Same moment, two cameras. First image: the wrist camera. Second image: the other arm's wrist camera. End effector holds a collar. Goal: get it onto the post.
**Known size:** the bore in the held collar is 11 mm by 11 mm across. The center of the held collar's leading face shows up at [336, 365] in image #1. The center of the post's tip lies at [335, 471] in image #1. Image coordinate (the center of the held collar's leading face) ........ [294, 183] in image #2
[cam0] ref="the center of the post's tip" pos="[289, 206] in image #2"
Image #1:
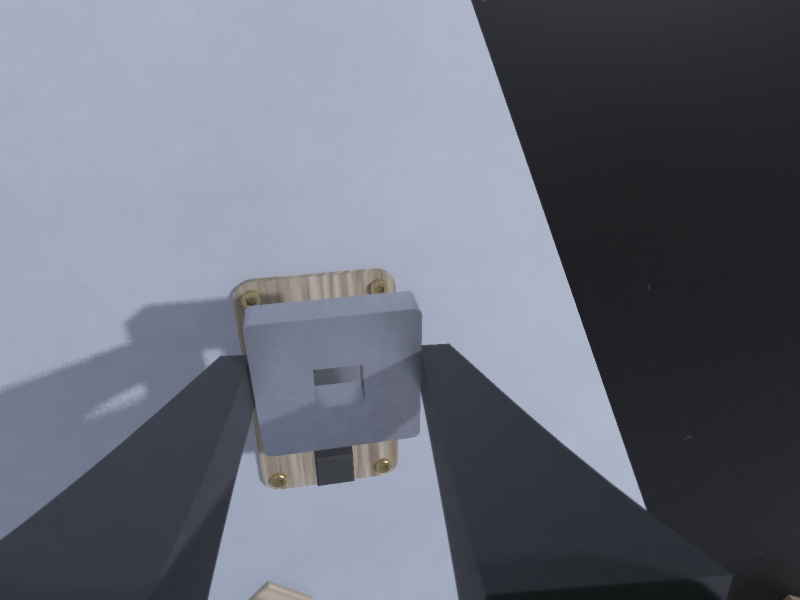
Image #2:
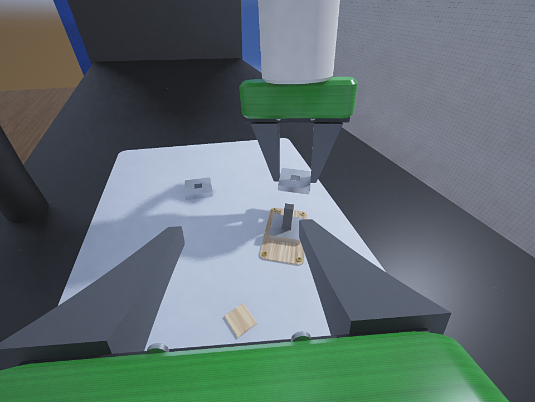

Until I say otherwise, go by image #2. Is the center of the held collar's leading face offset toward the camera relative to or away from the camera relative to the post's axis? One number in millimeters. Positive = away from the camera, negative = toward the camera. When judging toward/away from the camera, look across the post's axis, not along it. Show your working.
Image #2: leading end at [294, 183], post at [289, 206]
Image #1: leading end at [336, 365], post at [335, 471]
Let g be the gap along the axis, d the offset away from image #2's camera, and s the offset to the right in image #2
s ≈ 2.4 mm
In image #2 it looks 28.9 mm out along the axis: 0.76 g + 0.65 d = 28.9
In image #1 it looks -23.7 mm out along the axis: 0.72 g - 0.7 d + 0.01 s = -23.7
Solving: g = 4.8 mm, d = 38.8 mm
Answer: 38.8

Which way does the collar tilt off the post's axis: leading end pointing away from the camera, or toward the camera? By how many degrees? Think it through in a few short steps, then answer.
Leading end at [294, 183]
10 mm back along its center line: [295, 176]
If it were straight, that would be at [295, 176]
The difference has a component of 0.2 px toward the camera
At about 0.46 px/mm, that's 0.2 / 0.46 = 0.4 mm
Its rear end leans asin(0.4 / 10) = 2° that way, so its leading end points away from the camera
Answer: 2° away

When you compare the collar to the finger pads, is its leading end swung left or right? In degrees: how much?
Unclear from this view: somewhere between 23° left and 14° right. I'd look again from closer, or from another side.
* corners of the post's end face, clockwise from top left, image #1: [317, 461], [351, 457], [352, 481], [319, 485]
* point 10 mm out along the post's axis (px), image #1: [338, 500]
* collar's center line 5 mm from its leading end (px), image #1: [338, 378]
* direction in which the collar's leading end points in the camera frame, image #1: [-0.18, -0.51, 0.84]
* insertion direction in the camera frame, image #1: [-0.18, -0.49, 0.86]
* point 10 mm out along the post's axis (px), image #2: [290, 199]
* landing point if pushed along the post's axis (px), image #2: [294, 186]
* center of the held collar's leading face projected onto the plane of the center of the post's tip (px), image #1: [334, 353]

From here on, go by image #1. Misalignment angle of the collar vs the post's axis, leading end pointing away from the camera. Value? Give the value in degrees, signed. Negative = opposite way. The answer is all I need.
-2

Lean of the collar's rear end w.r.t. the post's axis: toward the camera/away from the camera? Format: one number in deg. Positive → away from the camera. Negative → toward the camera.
2
